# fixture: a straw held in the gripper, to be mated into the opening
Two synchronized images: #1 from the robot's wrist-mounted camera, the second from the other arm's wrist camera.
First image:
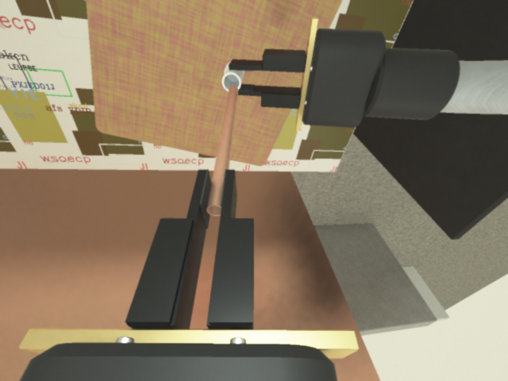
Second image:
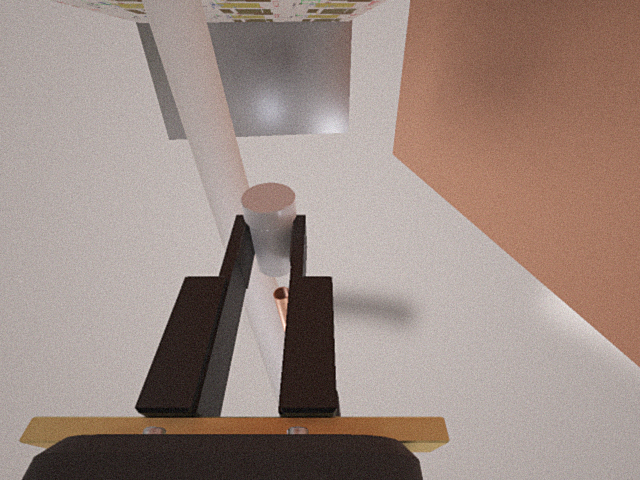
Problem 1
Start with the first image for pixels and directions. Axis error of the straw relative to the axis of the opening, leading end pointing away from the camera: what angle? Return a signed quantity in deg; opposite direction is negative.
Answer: -4
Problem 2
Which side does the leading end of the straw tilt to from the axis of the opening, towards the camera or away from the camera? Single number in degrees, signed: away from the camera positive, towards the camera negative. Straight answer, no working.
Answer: -4
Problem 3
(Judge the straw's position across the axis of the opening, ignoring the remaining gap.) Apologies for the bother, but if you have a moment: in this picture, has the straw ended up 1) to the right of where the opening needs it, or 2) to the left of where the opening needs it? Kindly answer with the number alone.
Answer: 1
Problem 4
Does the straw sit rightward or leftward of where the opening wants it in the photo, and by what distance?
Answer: Rightward, 4.1 mm
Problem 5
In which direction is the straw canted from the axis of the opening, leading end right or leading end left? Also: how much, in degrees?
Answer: left, 3°
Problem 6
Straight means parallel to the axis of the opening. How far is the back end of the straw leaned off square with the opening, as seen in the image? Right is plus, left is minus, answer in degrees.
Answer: 3°
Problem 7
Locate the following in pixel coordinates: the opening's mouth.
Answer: x=231, y=82
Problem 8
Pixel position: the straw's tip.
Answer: x=233, y=90
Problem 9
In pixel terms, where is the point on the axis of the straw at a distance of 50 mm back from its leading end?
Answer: x=229, y=115
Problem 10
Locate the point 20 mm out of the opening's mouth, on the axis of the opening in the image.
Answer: x=229, y=89
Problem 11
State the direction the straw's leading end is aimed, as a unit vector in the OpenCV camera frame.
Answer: [0.01, -0.73, 0.68]
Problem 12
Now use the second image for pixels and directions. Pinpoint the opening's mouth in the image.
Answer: x=277, y=262
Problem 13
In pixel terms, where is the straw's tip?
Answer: x=281, y=293
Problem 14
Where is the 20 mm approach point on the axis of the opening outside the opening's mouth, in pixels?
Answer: x=280, y=286
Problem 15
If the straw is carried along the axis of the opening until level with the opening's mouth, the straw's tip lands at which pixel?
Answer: x=277, y=268
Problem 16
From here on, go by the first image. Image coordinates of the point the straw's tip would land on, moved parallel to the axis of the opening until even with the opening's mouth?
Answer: x=235, y=83
